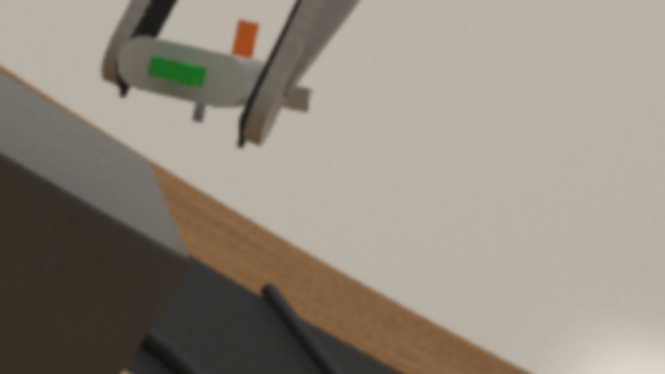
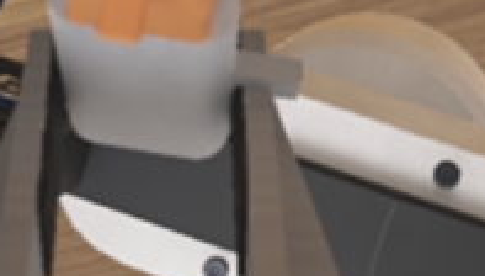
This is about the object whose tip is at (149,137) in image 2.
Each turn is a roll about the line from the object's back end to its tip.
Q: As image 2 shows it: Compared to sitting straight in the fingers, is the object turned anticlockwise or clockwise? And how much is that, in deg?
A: 10 deg clockwise
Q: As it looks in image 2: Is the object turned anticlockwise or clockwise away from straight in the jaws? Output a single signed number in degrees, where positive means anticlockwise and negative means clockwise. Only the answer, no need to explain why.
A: -10
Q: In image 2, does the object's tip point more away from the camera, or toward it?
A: Away
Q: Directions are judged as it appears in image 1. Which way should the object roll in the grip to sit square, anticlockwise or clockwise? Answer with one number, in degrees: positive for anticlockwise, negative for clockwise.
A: -10
